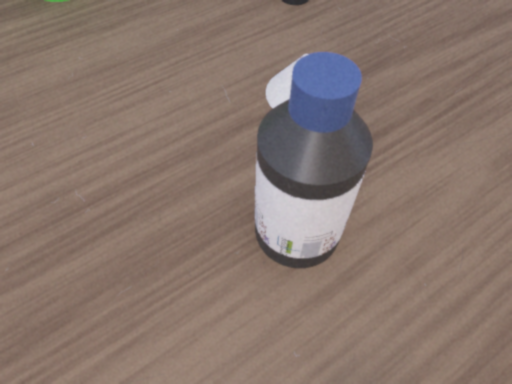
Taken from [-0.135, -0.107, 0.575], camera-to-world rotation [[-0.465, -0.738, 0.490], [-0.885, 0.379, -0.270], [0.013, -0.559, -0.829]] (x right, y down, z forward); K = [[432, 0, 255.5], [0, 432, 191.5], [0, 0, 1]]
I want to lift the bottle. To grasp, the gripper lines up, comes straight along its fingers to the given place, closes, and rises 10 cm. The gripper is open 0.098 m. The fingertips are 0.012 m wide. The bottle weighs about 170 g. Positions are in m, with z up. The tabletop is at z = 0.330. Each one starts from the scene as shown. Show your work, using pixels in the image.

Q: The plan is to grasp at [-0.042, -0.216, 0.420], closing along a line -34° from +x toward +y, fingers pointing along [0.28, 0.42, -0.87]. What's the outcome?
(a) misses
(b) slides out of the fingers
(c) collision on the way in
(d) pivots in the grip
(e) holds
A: Open fingertips: [369, 235] and [361, 74]
Their height above the table: 0.090 m
Way in: clear.
The fingers overlap it by 0.005 m from their tips.
They meet a corner or a slope.
That's too steep for friction to hold.
Answer: b

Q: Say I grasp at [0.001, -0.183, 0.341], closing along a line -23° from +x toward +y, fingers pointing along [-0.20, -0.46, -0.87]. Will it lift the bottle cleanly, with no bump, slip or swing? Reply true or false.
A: Open fingertips: [252, 137] and [265, 264]
Their height above the table: 0.011 m
Way in: clear.
The fingers overlap it by 0.018 m from their tips.
They only catch its edge, so the first finger pushes it aside.
Answer: false
